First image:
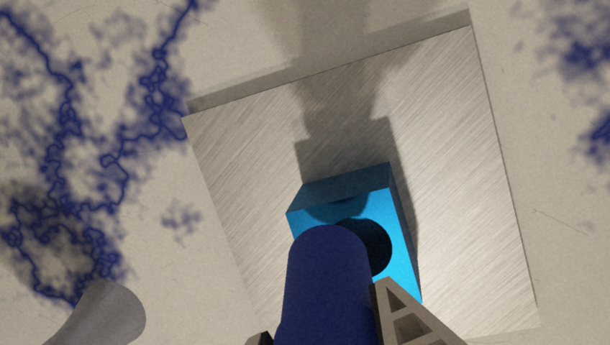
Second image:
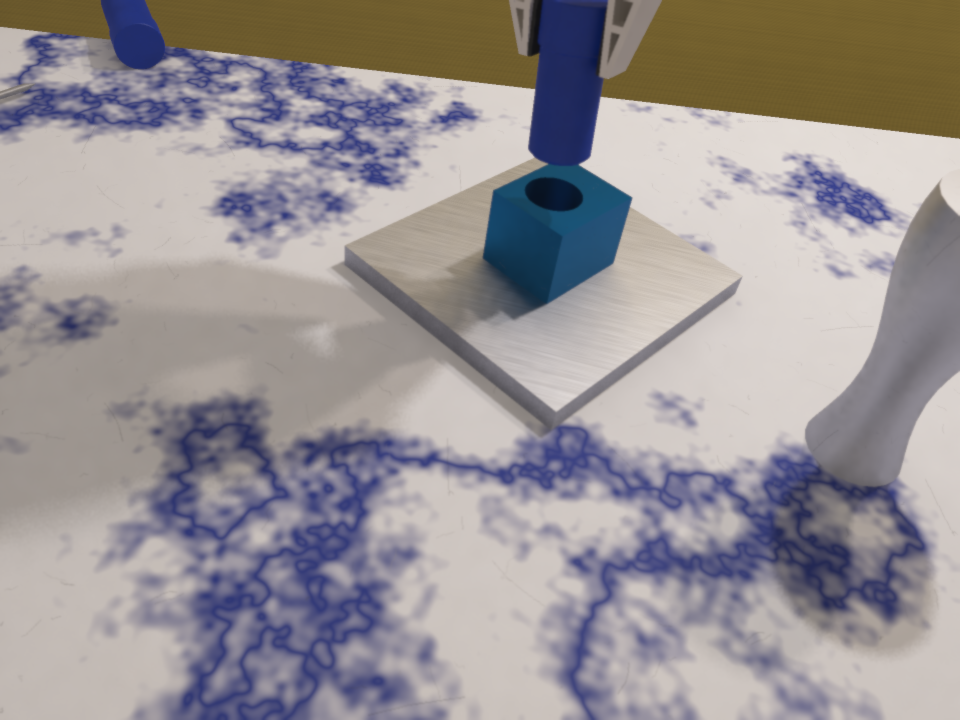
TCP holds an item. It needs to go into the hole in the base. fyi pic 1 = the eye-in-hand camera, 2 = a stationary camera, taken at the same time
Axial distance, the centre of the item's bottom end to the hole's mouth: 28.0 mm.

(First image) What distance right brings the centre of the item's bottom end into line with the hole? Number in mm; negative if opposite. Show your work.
Leading end at [327, 258], hole at [357, 248]
Gap along the axis ≈ 28.0 mm
Pushed straight in, it lands at [336, 227]
Its miss has a component of 25.4 px left
Scale that way ≈ 2.47 px/mm
Offset = 25.4 / 2.47 = 10.3 mm
Answer: 10.3
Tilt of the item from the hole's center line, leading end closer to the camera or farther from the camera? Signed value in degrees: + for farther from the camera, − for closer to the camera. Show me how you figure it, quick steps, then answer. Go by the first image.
Leading end at [327, 258]
30 mm back along its center line: [329, 307]
If it were straight, that would be at [314, 303]
The difference has a component of 0.9 px farther from the camera
At about 2.98 px/mm, that's 0.9 / 2.98 = 0.3 mm
Its back end leans asin(0.3 / 30) = 1° that way, so its leading end points closer to the camera
Answer: -1
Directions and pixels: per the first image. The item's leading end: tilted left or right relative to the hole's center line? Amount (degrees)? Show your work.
Leading end at [327, 258]
30 mm back along its center line: [329, 307]
If it were straight, that would be at [314, 303]
The difference has a component of 15.9 px right
At about 3.45 px/mm, that's 15.9 / 3.45 = 4.6 mm
Its back end leans asin(4.6 / 30) = 9° that way, so its leading end points left
Answer: 9° left
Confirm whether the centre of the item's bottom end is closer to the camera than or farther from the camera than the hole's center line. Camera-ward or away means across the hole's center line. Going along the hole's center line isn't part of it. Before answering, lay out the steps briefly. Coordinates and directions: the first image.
The first image: leading end at [327, 258], hole at [357, 248]
The second image: leading end at [558, 154], hole at [553, 193]
Let g be the gap along the axis, d the offset away from the first image's camera, and s the offset to the right in the first image
s ≈ -10.3 mm
In the first image it looks 5.1 mm out along the axis: 0.43 g + 0.9 d + 0.05 s = 5.1
In the second image it looks 16.8 mm out along the axis: 0.84 g + 0.25 d + 0.48 s = 16.8
Solving: g = 28.0 mm, d = -7.1 mm
Answer: Closer
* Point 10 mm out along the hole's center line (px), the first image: [356, 259]
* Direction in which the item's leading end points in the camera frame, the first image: [0.02, -0.32, 0.95]
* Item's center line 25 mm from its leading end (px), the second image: [566, 99]
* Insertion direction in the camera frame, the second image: [-0.12, 0.71, 0.70]
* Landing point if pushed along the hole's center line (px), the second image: [547, 207]
